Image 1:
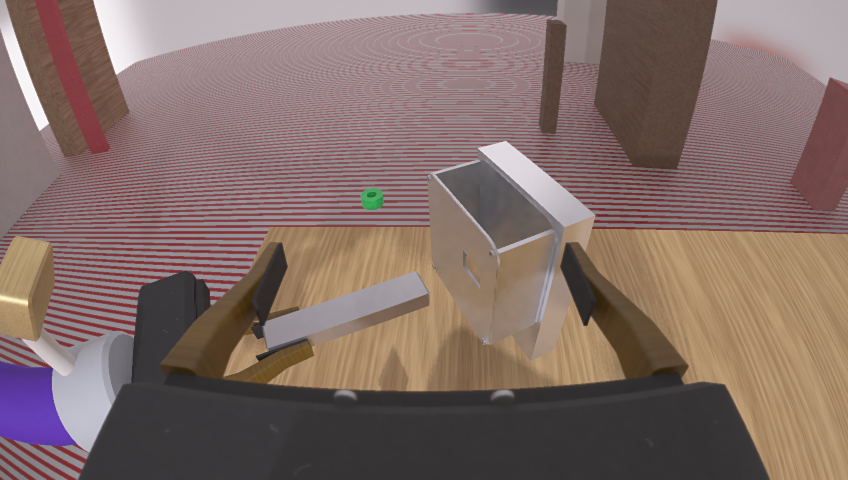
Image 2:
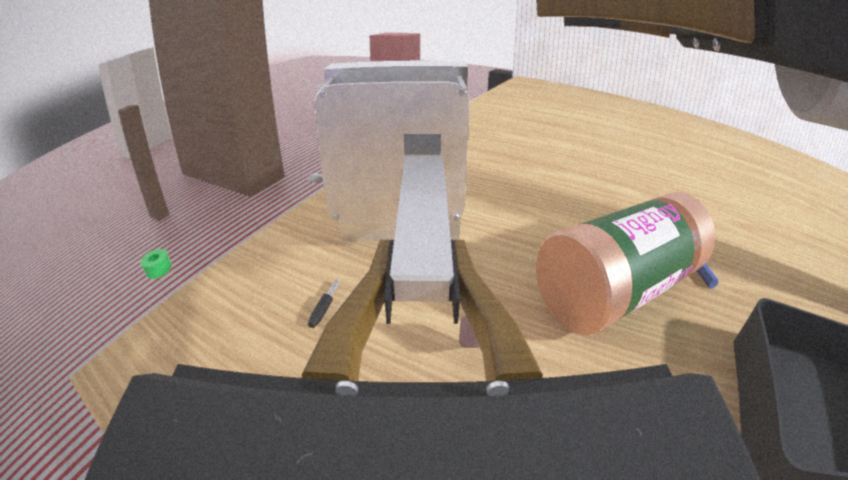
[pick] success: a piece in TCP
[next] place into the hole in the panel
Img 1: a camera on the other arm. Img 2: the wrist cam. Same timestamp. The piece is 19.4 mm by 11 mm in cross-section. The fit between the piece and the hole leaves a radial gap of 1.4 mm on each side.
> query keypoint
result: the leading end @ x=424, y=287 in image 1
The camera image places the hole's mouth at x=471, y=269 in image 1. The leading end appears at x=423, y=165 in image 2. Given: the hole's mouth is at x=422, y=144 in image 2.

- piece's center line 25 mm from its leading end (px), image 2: x=423, y=186
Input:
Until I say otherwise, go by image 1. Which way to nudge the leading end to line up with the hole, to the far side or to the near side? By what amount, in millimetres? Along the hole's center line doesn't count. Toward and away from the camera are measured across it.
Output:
1.0 mm to the far side
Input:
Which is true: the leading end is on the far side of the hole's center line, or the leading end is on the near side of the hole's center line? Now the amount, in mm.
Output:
1.0 mm to the near side
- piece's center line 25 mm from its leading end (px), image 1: x=384, y=301
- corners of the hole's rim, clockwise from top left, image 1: x=463, y=250, x=480, y=273, x=479, y=288, x=462, y=265
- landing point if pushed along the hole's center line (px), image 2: x=423, y=143
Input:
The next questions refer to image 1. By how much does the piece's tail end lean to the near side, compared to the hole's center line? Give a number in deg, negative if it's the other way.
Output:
0
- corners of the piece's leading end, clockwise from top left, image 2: x=407, y=157, x=440, y=157, x=440, y=173, x=407, y=172
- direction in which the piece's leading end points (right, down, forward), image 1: [0.92, -0.30, 0.26]
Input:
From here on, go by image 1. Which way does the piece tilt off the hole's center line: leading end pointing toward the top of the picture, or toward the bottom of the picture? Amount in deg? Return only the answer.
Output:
1 deg down
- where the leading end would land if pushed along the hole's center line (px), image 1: x=472, y=269
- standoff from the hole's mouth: 32.3 mm
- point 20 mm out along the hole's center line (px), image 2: x=422, y=157
